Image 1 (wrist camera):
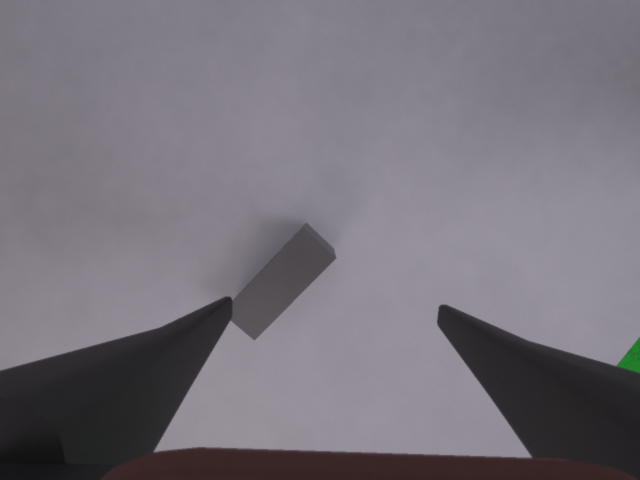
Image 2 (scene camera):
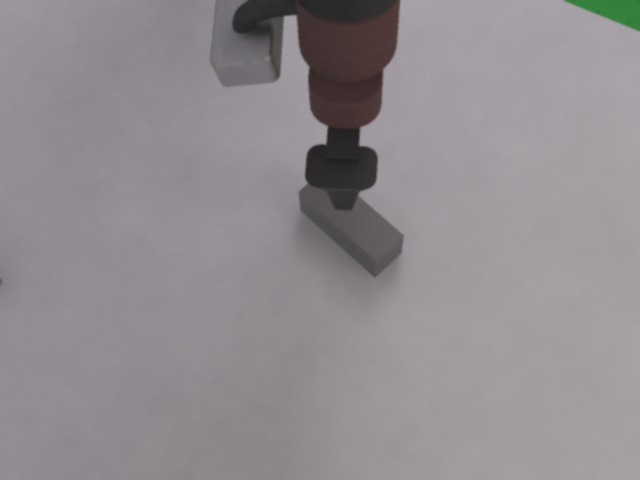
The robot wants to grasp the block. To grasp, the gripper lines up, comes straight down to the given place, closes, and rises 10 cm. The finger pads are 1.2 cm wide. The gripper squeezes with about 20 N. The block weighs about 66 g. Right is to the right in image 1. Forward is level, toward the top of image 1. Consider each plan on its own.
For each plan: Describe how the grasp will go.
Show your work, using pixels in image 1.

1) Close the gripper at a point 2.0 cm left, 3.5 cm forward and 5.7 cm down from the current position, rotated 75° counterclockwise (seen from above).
Open fingertips: [282, 293] and [323, 153]
Their height above the table: 1.5 cm
Way in: a finger hits the block at [271, 301].
Answer: A finger hits the block on the way in.

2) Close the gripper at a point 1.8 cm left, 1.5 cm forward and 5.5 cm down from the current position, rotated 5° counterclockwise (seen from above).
Open fingertips: [233, 258] and [378, 253]
Their height above the table: 1.7 cm
Way in: clear.
The fingers overlap it by 1.4 cm from their tips.
Width at the pads: 4.9 cm
Once gripped, the pads press on it about 10° from head-on.
Weight: about 66 g
Center of mass: [281, 278], 2.3 cm horizontally from the middle of where it's gripped
The pads can hold that.
Answer: It's held firmly, and lifts cleanly.

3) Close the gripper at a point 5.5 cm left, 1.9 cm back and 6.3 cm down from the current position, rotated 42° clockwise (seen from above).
Open fingertips: [206, 250] and [306, 340]
Their height above the table: 0.9 cm
Way in: clear.
The fingers overlap it by 2.2 cm from their tips.
Width at the pads: 2.8 cm
Once gripped, the pads press on it head-on.
Weight: about 66 g
Center of mass: [281, 278], 2.6 cm horizontally from the middle of where it's gripped
The pads can hold that.
Answer: It's held firmly, and lifts cleanly.

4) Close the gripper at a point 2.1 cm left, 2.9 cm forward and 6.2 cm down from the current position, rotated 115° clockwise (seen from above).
Open fingertips: [271, 294] and [334, 169]
Their height above the table: 1.0 cm
Way in: a finger hits the block at [258, 304].
Answer: A finger hits the block on the way in.

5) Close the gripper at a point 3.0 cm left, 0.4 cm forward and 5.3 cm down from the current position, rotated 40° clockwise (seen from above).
Open fingertips: [231, 223] and [341, 317]
Their height above the table: 1.9 cm
Way in: clear.
The fingers overlap it by 1.2 cm from their tips.
Width at the pads: 2.9 cm
Once gripped, the pads press on it head-on.
Weight: about 66 g
Center of mass: [281, 278], 0.8 cm horizontally from the middle of where it's gripped
The pads can hold that.
Answer: It's held firmly, and lifts cleanly.

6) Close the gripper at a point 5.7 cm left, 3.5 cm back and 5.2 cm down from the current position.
Open fingertips: [181, 320] and [323, 325]
Their height above the table: 2.0 cm
Way in: clear.
The fingers overlap it by 1.1 cm from their tips.
They meet a corner or a slope.
That's too steep for friction to hold.
Answer: It slips out as the fingers close.

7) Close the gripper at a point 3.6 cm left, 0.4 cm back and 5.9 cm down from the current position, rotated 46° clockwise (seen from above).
Open fingertips: [231, 227] and [327, 327]
Their height above the table: 1.3 cm
Way in: clear.
The fingers overlap it by 1.9 cm from their tips.
Width at the pads: 2.9 cm
Once gripped, the pads press on it about 5° from head-on.
Weight: about 66 g
Center of mass: [281, 278], 0.2 cm horizontally from the middle of where it's gripped
The pads can hold that.
Answer: It's held firmly, and lifts cleanly.

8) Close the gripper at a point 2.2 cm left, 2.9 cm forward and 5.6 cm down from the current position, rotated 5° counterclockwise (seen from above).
Open fingertips: [227, 239] and [373, 233]
Their height above the table: 1.6 cm
Way in: clear.
The fingers overlap it by 1.5 cm from their tips.
They only catch its edge, so the first finger pushes it aside.
Answer: A finger catches its edge, and pushes it aside.
